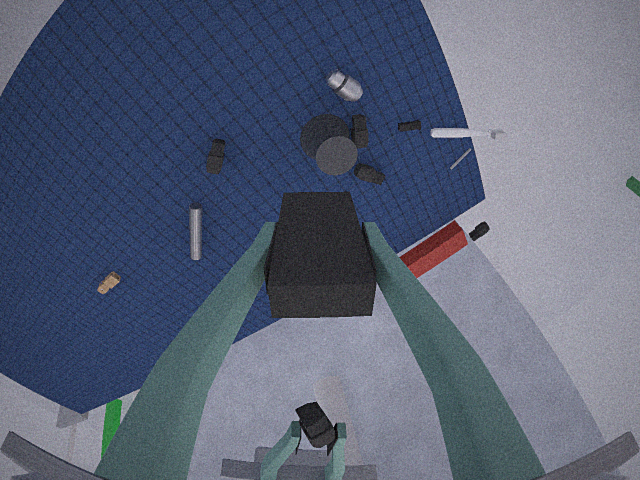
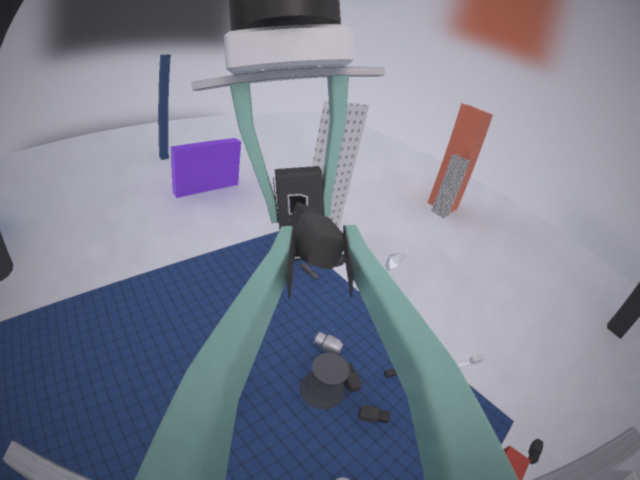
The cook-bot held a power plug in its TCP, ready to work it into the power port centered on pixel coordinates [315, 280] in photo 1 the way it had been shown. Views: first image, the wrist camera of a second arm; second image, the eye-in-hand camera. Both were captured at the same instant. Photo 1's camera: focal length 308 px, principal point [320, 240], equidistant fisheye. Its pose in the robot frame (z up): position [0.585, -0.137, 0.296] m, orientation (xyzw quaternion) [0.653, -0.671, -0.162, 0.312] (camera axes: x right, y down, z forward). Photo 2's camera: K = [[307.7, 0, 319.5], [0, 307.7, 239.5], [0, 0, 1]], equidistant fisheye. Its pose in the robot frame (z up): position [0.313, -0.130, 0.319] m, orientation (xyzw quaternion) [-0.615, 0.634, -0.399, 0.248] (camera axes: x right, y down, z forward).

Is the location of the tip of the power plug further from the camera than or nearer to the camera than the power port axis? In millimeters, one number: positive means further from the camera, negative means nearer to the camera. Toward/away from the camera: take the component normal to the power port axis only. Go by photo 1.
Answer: -20.6
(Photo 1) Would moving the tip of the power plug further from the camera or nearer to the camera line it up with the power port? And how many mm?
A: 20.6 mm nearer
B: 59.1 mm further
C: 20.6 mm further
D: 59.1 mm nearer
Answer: C
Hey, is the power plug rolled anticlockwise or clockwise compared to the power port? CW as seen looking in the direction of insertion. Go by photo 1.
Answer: clockwise
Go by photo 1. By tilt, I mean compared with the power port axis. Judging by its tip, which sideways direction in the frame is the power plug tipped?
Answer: Left
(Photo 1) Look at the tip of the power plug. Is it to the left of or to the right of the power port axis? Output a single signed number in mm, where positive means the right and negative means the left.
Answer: -3.6
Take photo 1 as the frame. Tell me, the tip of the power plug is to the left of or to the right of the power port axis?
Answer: left
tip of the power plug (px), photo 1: [310, 413]
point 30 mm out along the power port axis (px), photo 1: [316, 332]
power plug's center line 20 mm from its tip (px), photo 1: [317, 427]
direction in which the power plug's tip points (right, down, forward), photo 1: [-0.16, -0.84, -0.53]
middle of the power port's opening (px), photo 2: [298, 203]
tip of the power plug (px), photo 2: [302, 217]
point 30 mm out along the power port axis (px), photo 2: [302, 221]
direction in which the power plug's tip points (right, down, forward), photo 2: [-0.31, -0.45, 0.84]
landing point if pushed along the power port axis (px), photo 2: [291, 175]
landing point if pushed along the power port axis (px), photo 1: [306, 319]
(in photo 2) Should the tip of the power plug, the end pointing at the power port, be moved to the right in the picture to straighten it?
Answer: Yes
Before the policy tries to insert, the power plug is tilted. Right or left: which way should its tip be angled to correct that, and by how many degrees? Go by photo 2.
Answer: Right, 9 degrees
